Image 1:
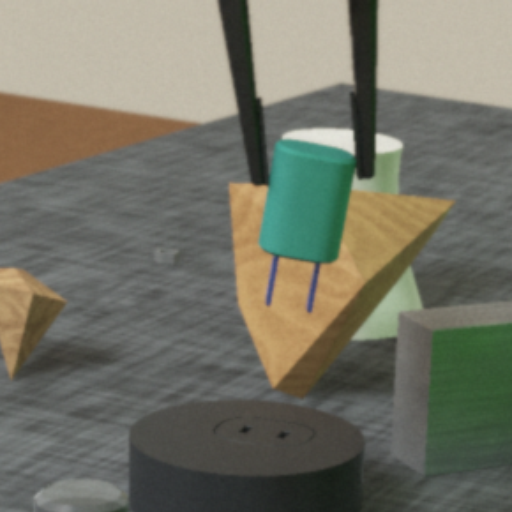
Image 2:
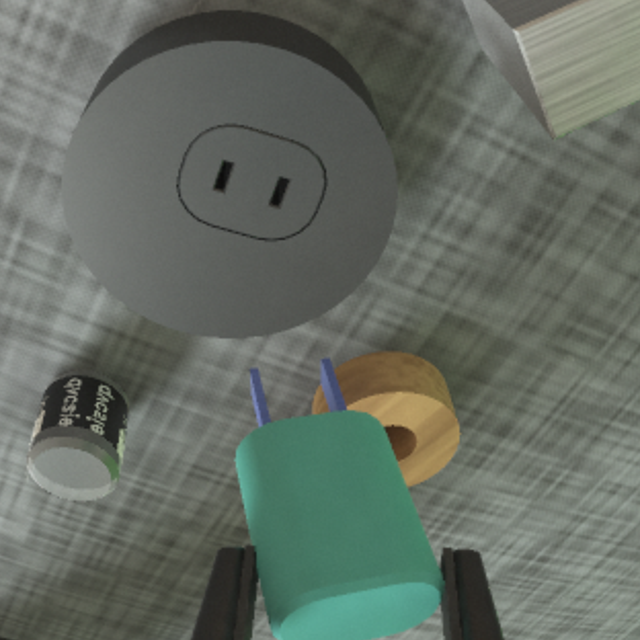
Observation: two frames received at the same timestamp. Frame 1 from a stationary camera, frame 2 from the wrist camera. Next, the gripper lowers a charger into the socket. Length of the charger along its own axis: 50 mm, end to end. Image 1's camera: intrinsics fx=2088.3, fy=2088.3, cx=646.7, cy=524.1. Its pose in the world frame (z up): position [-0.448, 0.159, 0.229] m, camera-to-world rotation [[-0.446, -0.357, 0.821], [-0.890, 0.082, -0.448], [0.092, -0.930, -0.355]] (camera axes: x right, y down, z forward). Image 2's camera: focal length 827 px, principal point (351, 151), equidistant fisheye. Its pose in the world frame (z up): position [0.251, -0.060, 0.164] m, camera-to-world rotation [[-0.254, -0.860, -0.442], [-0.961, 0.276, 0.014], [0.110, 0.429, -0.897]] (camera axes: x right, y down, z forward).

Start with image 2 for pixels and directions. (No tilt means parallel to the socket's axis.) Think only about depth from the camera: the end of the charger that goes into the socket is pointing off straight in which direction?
Toward the camera
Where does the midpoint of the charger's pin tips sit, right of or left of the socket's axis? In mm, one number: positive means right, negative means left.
6
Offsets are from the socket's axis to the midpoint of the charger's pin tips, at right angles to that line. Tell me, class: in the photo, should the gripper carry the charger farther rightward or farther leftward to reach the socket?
It should carry it farther leftward.
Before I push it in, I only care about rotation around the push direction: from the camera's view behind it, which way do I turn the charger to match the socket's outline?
Clockwise
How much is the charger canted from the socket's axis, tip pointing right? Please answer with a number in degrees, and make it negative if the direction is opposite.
-8
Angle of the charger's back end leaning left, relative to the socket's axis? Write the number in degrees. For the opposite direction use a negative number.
-8
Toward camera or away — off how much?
14 mm away from the camera.
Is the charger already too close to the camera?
No
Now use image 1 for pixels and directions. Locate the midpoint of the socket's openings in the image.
(264, 431)
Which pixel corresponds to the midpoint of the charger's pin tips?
(288, 306)
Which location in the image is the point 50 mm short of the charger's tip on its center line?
(316, 150)
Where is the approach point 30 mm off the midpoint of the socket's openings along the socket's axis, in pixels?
(267, 342)
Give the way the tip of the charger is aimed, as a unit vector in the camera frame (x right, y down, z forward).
[-0.23, 0.90, 0.36]
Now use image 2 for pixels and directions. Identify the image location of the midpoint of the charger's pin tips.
(289, 374)
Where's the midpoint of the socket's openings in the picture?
(251, 184)
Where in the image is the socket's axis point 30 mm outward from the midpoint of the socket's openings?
(252, 260)
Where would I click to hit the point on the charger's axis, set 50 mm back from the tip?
(360, 614)
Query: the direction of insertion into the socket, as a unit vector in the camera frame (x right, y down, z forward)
[-0.11, -0.43, 0.90]
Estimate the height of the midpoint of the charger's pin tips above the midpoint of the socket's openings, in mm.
46 mm
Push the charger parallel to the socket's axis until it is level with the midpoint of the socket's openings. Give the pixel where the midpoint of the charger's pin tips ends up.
(280, 240)
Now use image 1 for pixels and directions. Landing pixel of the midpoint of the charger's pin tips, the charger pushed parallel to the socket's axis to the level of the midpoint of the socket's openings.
(283, 446)
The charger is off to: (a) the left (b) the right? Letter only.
b
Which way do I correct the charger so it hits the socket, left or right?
left
